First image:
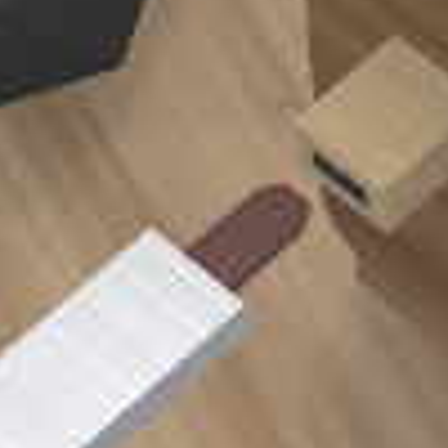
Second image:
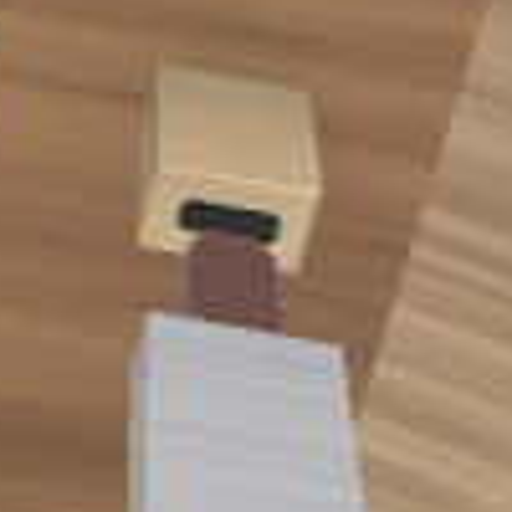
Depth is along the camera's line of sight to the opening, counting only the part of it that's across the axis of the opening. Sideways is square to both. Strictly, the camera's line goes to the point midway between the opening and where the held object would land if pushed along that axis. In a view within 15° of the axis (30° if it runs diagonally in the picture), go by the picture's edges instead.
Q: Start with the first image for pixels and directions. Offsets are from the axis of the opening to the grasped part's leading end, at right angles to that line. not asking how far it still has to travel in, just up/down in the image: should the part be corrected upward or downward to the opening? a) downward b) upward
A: a

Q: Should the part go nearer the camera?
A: No
